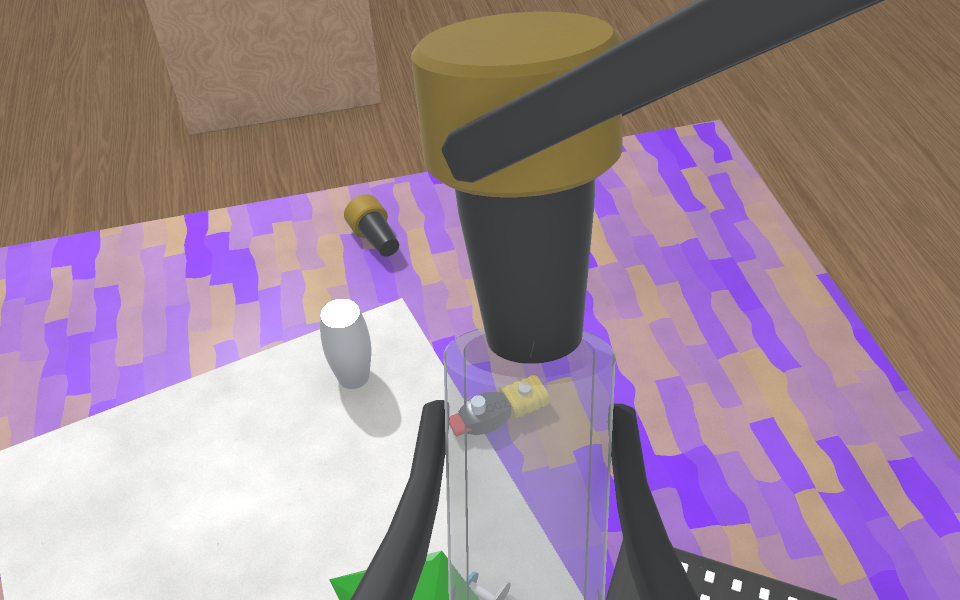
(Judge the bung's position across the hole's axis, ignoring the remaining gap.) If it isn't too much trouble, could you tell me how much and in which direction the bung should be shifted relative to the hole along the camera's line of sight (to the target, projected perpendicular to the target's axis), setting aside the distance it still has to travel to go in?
1.6 mm toward the camera
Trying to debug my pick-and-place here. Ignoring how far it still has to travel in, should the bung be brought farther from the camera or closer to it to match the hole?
Closer
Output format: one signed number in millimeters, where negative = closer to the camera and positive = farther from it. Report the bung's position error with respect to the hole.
1.6
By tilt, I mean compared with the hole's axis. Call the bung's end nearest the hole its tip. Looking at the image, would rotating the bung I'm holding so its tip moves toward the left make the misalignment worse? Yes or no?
No
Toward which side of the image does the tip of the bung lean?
Right
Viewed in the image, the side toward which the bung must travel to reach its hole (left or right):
Left
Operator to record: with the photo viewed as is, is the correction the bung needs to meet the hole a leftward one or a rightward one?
Leftward
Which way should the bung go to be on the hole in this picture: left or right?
left
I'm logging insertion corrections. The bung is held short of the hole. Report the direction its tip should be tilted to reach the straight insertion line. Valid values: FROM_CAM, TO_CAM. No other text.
TO_CAM
